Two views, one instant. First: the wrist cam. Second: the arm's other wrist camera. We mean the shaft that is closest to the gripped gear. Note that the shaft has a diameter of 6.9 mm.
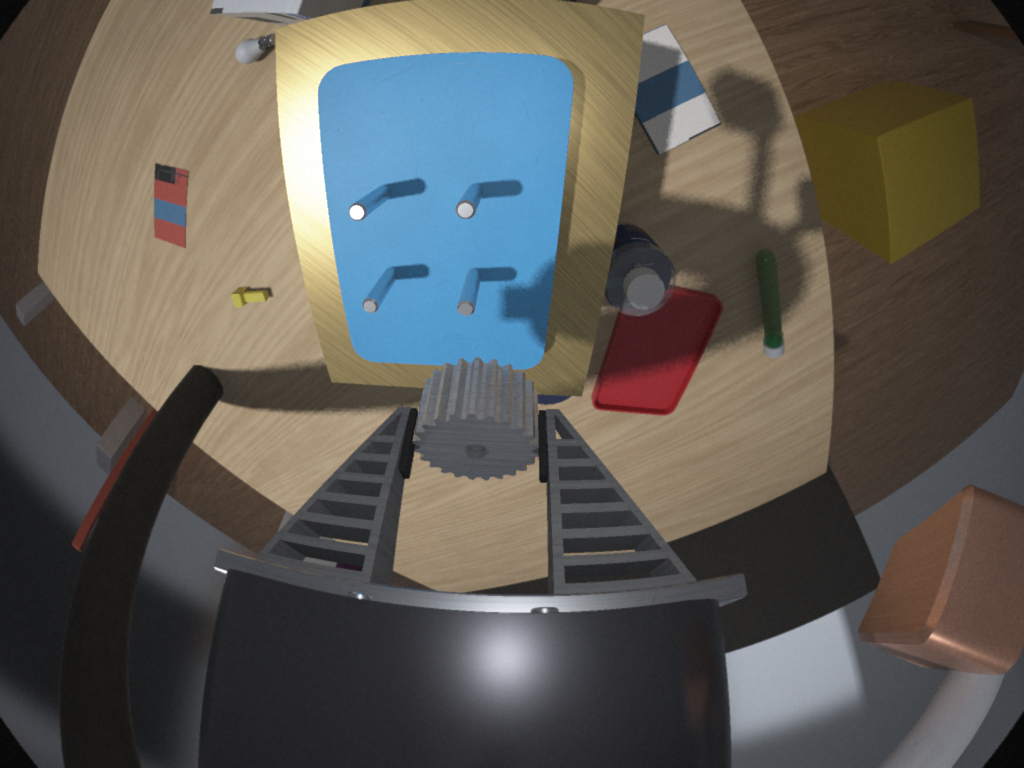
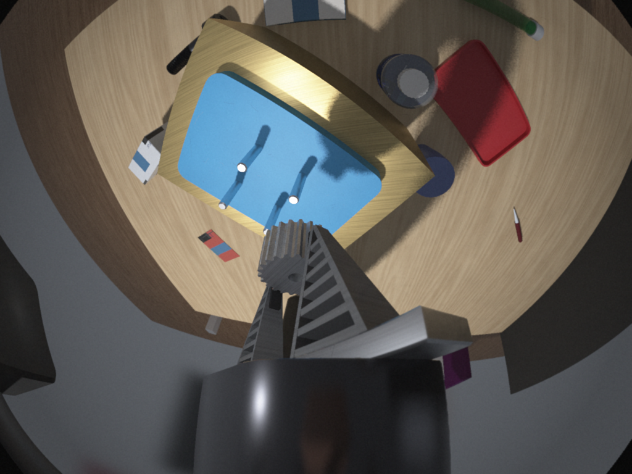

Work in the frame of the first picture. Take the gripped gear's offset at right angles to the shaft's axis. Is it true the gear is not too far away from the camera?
No

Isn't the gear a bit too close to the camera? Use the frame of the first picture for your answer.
No

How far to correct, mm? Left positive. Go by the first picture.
10.2 mm

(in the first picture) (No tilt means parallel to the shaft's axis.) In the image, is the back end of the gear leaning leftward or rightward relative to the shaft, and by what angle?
Rightward, 1.8°

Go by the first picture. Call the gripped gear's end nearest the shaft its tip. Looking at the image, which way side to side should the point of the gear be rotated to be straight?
Right

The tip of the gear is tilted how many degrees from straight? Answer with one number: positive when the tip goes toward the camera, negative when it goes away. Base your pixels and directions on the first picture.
+7.9°

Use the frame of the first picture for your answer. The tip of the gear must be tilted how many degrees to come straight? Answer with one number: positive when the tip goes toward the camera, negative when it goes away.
-7.9°

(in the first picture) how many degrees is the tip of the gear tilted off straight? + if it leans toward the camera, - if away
+7.9°
